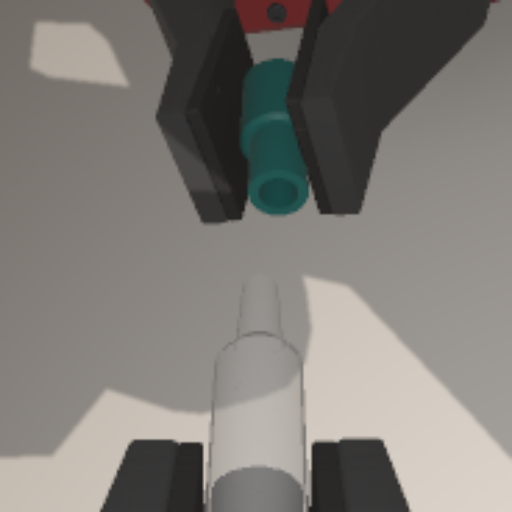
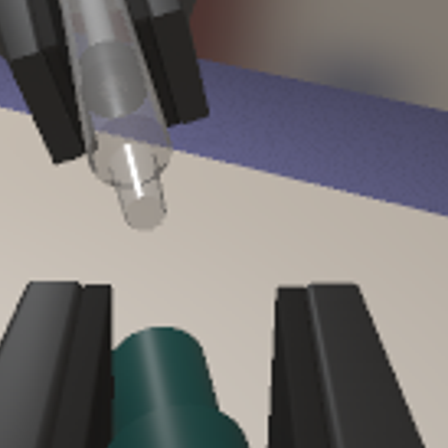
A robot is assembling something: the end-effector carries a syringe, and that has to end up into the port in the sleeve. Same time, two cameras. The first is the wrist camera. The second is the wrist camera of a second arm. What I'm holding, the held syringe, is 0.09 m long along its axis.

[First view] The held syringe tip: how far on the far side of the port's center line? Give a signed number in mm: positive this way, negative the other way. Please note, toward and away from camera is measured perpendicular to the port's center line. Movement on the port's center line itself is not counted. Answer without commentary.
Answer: -3.0
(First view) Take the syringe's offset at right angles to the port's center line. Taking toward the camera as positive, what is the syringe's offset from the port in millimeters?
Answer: 3.0 mm
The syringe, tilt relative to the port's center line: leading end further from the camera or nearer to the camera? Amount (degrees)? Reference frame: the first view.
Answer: 5° further
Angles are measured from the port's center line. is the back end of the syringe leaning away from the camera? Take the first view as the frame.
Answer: no
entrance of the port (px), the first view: [278, 193]
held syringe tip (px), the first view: [260, 287]
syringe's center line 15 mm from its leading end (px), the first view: [258, 374]
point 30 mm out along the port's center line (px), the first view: [279, 348]
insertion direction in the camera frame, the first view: [-0.05, -0.69, 0.72]
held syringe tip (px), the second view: [145, 213]
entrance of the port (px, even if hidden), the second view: [156, 368]
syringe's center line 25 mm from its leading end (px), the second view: [119, 109]
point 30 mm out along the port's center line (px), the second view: [124, 209]
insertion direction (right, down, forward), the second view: [0.22, 0.36, -0.90]
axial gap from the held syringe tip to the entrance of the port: 22.3 mm
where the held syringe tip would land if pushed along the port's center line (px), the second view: [174, 334]
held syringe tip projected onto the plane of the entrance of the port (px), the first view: [261, 178]
